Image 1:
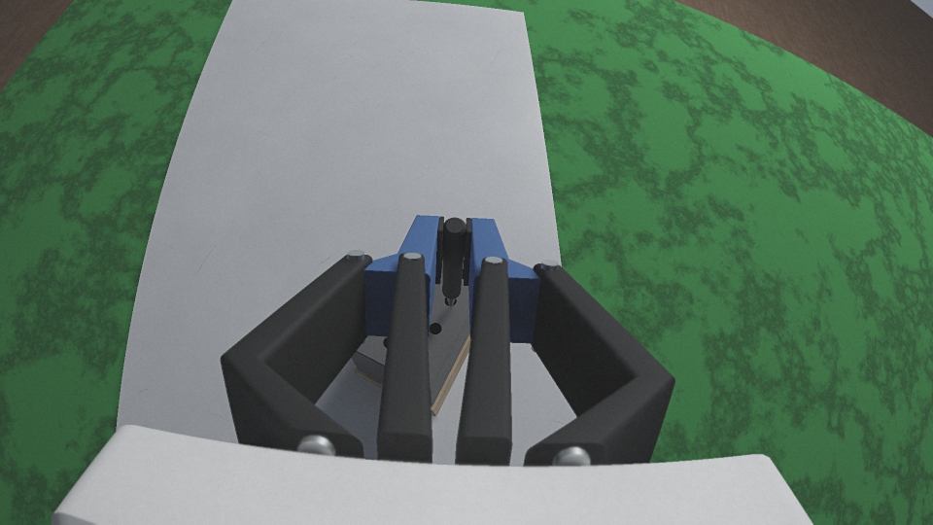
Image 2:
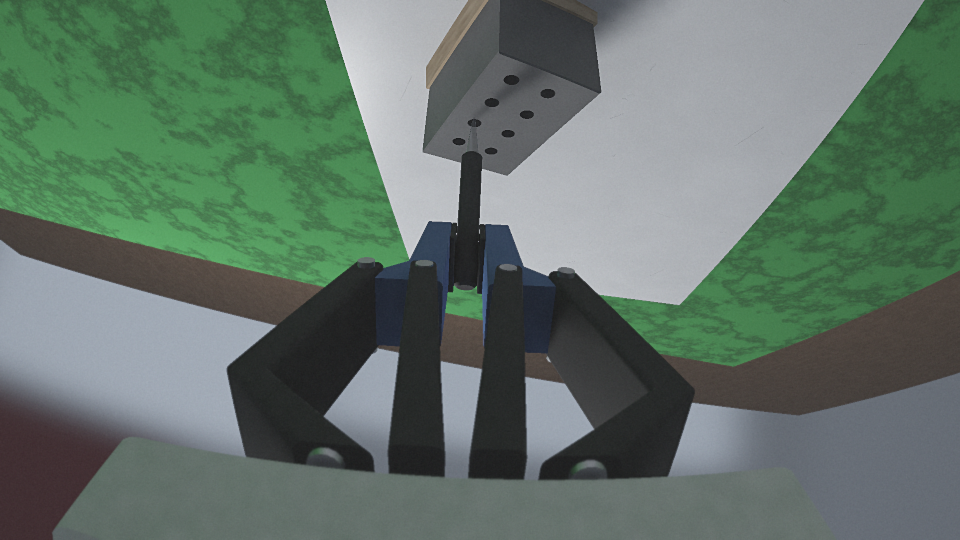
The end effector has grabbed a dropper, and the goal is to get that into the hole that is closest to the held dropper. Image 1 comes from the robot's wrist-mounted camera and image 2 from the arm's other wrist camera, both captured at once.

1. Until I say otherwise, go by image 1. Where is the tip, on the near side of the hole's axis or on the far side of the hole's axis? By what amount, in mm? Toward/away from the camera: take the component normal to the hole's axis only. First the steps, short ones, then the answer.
Image 1: tip at (450, 307), hole at (450, 300)
Image 2: tip at (474, 118), hole at (474, 123)
Let g be the gap along the axis, d the offset away from image 1's camera, and s the offset to the right in image 1
s ≈ 0.3 mm
In image 1 it looks -3.2 mm out along the axis: 0.4 g + 0.91 d = -3.2
In image 2 it looks -2.0 mm out along the axis: 0.81 g + 0.59 d = -2.0
Solving: g = 0.1 mm, d = -3.6 mm
=> Near side, 3.6 mm
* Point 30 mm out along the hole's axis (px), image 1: (451, 271)
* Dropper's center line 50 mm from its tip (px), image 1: (453, 254)
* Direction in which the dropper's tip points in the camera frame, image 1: [-0.05, 0.47, 0.88]
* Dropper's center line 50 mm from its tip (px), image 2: (467, 232)
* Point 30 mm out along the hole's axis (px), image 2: (471, 187)
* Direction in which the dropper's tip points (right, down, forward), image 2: [0.04, -0.94, 0.34]
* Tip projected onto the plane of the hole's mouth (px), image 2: (474, 117)
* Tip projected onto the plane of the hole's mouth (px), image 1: (450, 307)

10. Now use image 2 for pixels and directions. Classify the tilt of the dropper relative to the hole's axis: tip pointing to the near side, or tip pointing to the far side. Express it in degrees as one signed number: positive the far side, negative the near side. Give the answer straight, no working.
0
